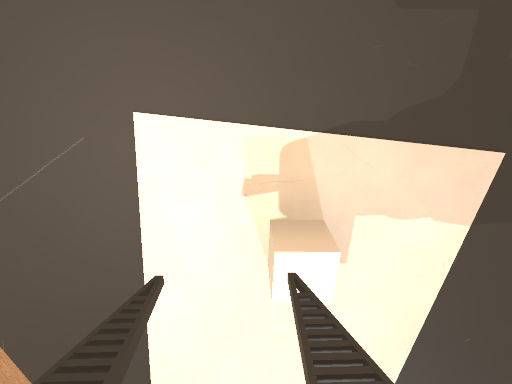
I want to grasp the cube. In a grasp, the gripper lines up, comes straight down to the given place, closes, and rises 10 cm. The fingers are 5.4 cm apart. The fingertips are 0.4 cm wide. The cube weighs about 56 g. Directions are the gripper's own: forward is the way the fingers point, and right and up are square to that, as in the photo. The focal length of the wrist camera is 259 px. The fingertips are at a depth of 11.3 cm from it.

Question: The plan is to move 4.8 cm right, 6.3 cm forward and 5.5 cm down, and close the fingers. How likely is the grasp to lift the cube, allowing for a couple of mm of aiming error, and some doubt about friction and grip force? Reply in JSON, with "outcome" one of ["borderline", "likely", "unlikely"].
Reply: {"outcome": "borderline"}
